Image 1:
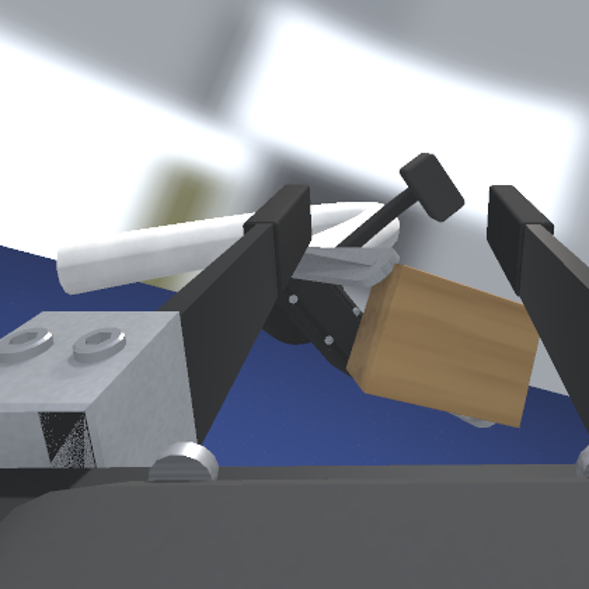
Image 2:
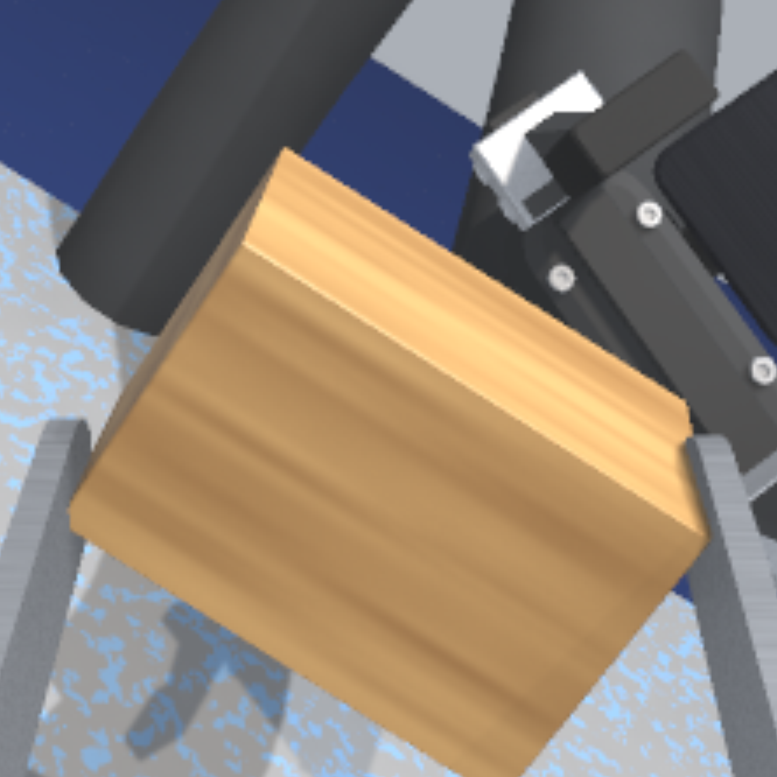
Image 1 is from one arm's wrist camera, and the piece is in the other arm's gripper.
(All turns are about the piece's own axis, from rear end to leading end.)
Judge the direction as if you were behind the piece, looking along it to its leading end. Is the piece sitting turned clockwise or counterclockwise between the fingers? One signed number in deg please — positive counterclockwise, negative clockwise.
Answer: -31

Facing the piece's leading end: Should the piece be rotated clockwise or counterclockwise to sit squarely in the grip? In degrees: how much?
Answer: clockwise, 31°

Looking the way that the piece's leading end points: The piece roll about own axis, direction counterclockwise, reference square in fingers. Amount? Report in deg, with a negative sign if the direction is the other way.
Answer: -31

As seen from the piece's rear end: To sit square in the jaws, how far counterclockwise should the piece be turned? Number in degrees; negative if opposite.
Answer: +31
